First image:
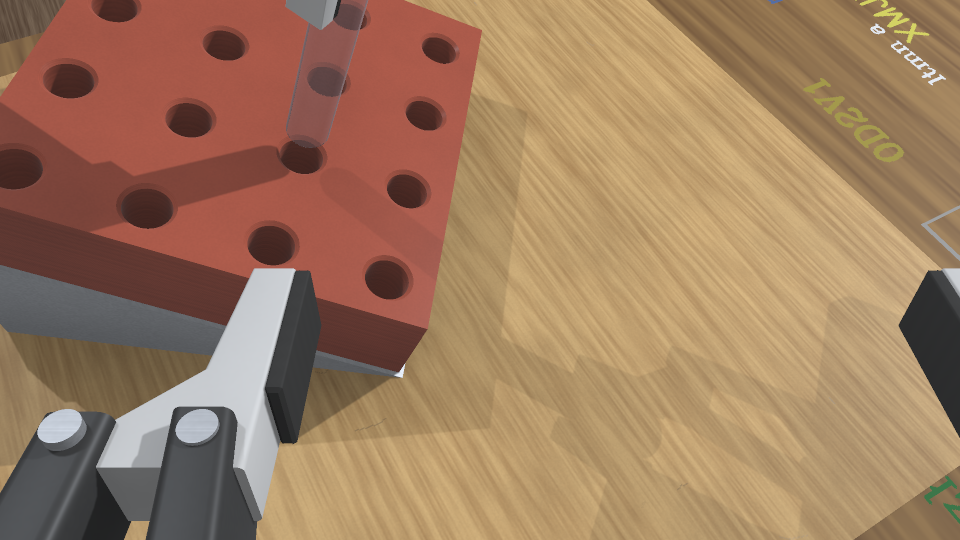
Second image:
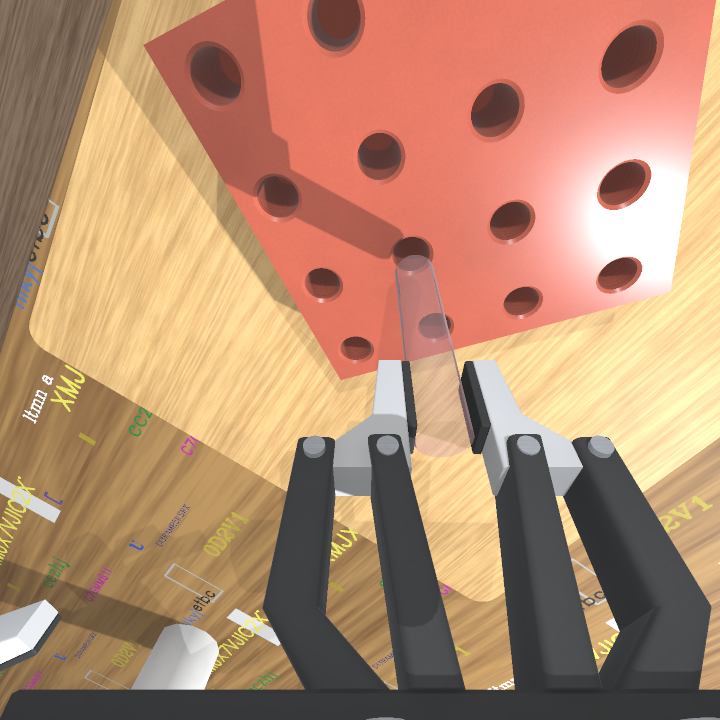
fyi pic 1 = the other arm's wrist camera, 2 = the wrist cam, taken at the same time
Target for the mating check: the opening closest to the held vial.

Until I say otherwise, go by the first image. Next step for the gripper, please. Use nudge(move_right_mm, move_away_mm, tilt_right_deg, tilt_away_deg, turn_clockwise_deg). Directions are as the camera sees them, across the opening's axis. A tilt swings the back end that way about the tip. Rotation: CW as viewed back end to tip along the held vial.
nudge(0.2, -0.1, 0, 0, 0)
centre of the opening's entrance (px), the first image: (302, 154)
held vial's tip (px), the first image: (307, 132)
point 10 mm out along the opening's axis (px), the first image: (306, 136)
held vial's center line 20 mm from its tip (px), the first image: (317, 92)
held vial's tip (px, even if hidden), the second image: (413, 270)
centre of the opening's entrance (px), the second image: (411, 256)
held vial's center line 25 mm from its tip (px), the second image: (420, 309)
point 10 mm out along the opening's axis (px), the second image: (413, 268)
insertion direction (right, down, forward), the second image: [0.00, -0.68, 0.73]
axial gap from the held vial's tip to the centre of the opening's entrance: 11.8 mm
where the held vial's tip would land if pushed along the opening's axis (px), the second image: (411, 255)
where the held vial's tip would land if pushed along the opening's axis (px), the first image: (301, 154)
